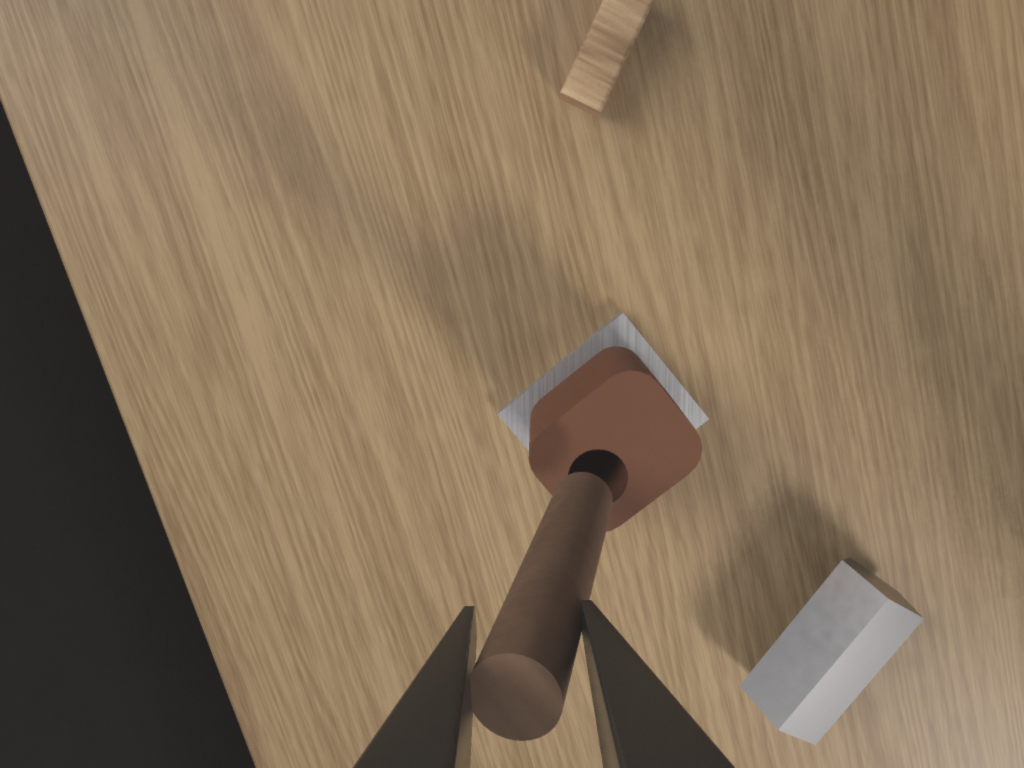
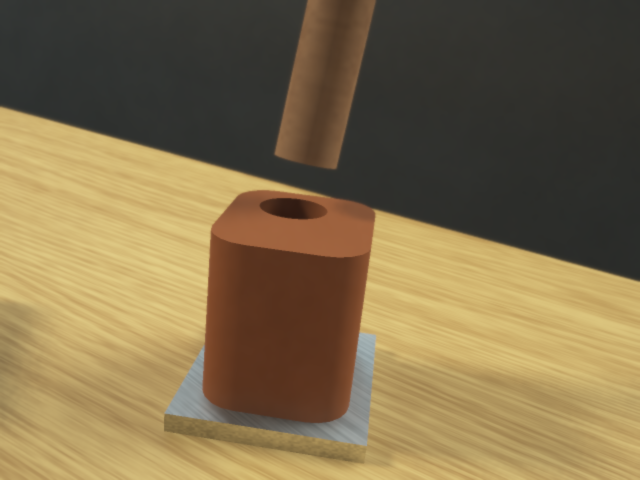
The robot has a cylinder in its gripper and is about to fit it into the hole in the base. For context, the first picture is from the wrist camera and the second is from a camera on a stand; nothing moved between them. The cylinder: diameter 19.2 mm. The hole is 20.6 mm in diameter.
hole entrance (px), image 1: [597, 478]
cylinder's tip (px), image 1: [583, 499]
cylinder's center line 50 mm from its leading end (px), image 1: [559, 568]
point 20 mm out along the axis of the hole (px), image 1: [602, 499]
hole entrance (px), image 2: [293, 208]
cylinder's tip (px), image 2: [305, 161]
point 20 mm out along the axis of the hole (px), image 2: [299, 143]
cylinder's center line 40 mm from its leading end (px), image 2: [335, 27]
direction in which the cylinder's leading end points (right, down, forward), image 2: [-0.22, 0.95, 0.20]
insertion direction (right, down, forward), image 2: [-0.10, 0.93, 0.34]
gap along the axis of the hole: 13 mm
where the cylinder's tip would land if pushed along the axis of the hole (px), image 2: [301, 203]
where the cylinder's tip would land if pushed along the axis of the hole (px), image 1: [580, 485]
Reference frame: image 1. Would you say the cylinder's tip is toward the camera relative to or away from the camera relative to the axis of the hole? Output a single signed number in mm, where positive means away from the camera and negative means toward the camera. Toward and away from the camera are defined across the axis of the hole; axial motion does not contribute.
2
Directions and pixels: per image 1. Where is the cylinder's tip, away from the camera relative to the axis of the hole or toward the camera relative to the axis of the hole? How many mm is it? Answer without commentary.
away, 2 mm
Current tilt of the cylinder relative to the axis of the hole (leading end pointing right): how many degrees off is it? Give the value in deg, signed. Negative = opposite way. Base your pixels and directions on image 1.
11
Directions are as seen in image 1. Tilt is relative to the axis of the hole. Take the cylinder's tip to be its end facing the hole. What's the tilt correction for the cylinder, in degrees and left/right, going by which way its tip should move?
11° left
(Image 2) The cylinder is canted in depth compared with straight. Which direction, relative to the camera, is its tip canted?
Toward the camera
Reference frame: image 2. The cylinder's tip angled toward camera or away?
toward
